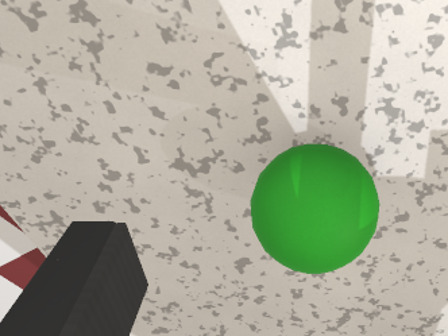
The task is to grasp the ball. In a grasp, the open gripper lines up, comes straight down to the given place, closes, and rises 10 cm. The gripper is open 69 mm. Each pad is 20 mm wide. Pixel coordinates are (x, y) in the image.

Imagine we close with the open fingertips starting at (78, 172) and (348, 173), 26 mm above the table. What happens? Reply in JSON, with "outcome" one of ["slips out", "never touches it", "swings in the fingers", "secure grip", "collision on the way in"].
{"outcome": "collision on the way in"}
